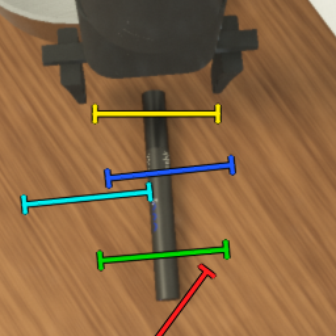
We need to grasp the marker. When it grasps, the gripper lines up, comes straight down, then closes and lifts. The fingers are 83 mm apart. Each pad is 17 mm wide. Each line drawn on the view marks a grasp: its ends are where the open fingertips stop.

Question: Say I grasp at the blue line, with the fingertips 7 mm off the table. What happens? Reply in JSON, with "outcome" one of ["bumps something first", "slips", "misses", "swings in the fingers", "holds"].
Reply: {"outcome": "holds"}
